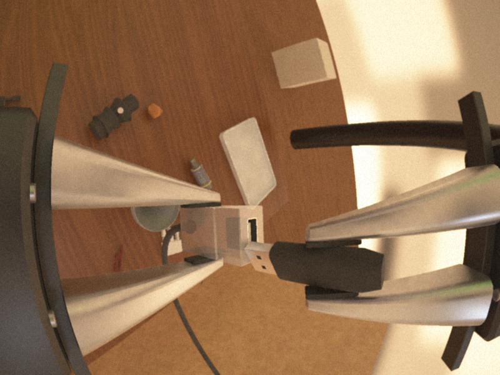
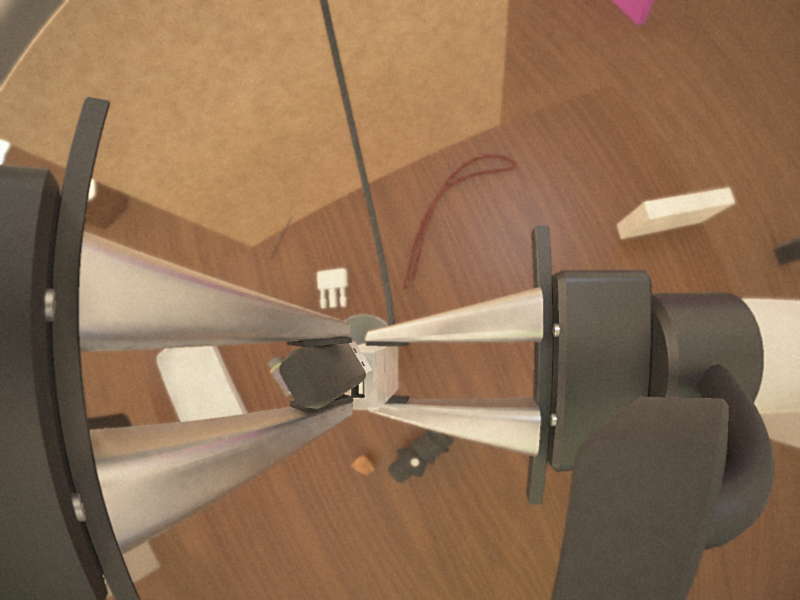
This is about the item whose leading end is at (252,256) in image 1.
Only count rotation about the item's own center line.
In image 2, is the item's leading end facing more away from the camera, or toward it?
Away

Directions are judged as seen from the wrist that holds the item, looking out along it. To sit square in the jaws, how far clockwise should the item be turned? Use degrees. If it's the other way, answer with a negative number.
30.6
